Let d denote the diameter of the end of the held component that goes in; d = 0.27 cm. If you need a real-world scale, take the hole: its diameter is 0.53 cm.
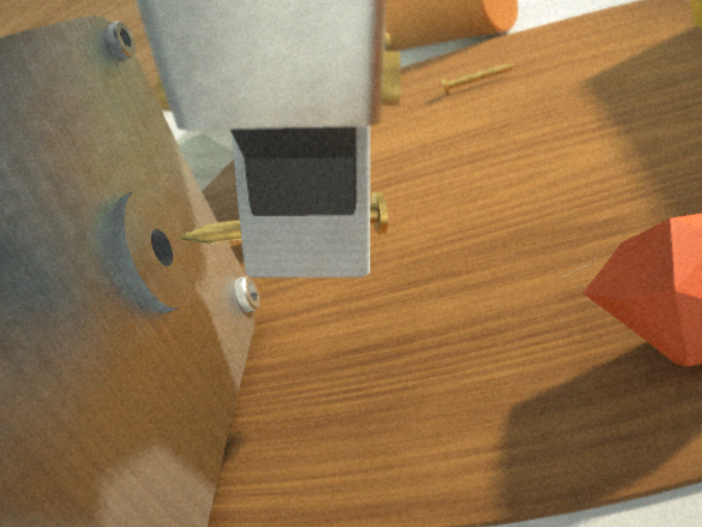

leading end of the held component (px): (179,237)
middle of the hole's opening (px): (162,247)
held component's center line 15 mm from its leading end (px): (289,223)
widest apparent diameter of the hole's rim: 39 px
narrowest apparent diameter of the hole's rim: 18 px
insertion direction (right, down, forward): [-0.94, 0.33, 0.12]
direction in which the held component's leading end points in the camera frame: [-0.97, 0.12, -0.20]
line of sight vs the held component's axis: 82°
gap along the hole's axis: 3.0 mm
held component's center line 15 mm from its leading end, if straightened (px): (279,198)
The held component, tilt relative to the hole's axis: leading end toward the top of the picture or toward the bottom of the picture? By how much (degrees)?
up, 14°
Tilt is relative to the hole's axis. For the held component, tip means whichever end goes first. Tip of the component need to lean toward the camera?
No
